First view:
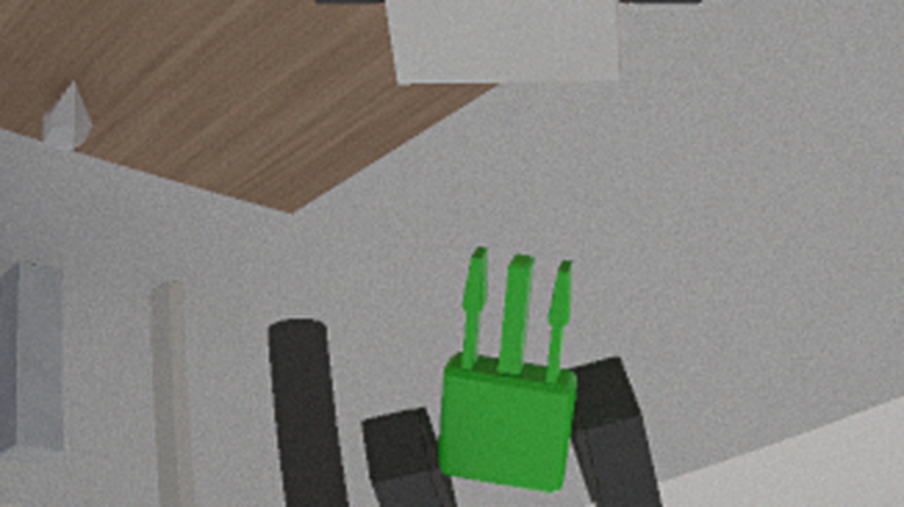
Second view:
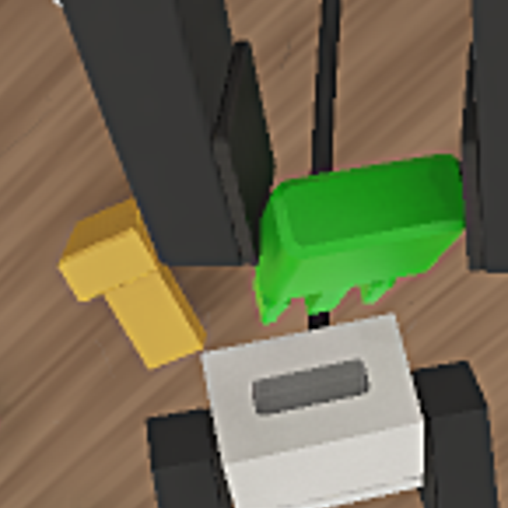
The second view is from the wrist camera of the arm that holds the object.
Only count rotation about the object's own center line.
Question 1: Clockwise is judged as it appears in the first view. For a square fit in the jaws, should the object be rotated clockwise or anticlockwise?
Anticlockwise
